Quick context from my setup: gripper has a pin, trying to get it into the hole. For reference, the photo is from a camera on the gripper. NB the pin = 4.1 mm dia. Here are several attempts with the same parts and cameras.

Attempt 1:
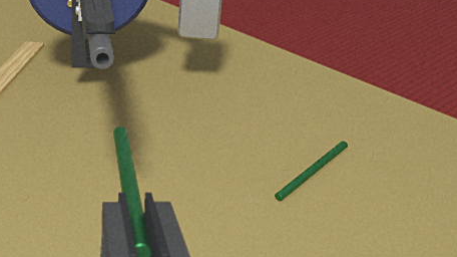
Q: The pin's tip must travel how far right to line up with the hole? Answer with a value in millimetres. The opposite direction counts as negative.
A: -1.5
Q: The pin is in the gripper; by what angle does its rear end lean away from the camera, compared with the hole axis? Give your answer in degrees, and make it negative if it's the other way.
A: -5.5
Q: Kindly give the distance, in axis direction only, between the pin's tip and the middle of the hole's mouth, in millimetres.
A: 58.0 mm

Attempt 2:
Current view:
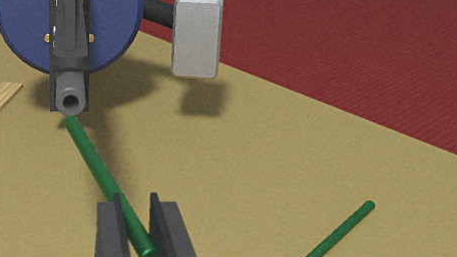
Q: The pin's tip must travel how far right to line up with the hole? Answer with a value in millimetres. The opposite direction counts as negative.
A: +0.2
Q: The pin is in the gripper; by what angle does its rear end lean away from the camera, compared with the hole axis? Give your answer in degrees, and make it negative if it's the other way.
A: +4.5
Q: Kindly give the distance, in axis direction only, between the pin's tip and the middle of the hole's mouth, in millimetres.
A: 11.6 mm

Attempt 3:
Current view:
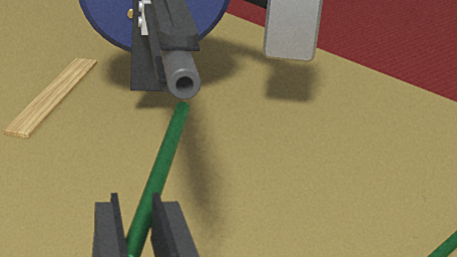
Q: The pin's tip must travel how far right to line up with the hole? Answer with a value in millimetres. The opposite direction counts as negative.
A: +2.1
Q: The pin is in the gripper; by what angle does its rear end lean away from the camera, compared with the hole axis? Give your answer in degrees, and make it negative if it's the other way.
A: +3.2
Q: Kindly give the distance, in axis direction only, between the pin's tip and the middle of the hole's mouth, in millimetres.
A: 0.7 mm

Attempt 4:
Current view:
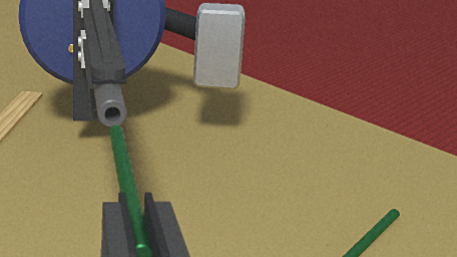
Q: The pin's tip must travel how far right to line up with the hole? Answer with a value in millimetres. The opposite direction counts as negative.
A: 0.0
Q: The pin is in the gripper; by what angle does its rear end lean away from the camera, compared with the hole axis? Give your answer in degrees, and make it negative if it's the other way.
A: 0.0
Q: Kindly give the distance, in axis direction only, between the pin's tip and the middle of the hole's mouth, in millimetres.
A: 13.3 mm

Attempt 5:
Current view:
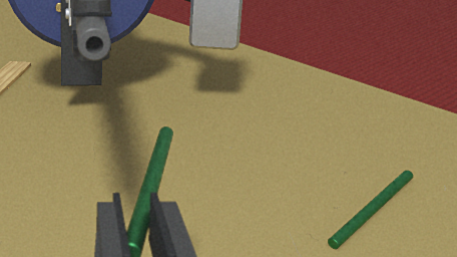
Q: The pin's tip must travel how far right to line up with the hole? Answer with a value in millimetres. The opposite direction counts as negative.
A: -11.4
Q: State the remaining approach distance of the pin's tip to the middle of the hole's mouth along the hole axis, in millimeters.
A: Hard to tell when looking along the axis: about 0 to 15 mm. A look from the side would settle it.

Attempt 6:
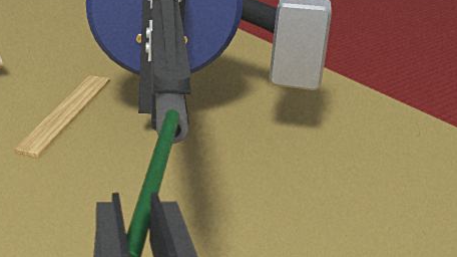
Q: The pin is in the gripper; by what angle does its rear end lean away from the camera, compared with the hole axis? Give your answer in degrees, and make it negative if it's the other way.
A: +2.9
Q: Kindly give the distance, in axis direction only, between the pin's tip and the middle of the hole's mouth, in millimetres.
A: 1.6 mm

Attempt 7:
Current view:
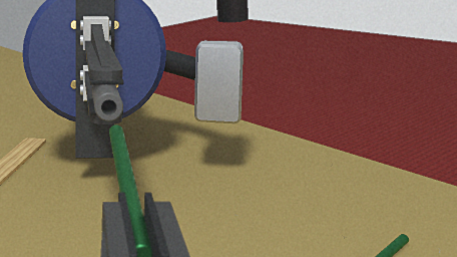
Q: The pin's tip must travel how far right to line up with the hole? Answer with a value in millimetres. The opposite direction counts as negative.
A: -1.1
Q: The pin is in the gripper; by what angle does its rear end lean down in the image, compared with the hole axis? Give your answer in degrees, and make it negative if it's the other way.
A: +8.9
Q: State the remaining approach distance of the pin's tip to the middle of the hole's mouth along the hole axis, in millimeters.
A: Hard to tell when looking along the axis: about 14 to 34 mm. A look from the side would settle it.

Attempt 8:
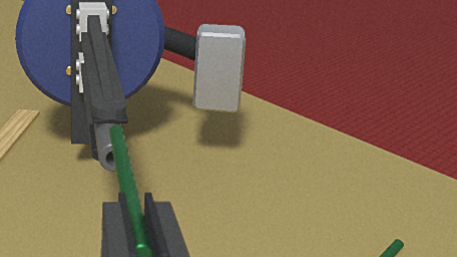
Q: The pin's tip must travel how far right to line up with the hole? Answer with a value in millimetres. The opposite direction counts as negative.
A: -2.3
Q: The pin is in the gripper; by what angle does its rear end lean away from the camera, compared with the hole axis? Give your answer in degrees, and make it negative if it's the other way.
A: -0.3
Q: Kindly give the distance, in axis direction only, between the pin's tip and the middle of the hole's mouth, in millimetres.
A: 5.0 mm
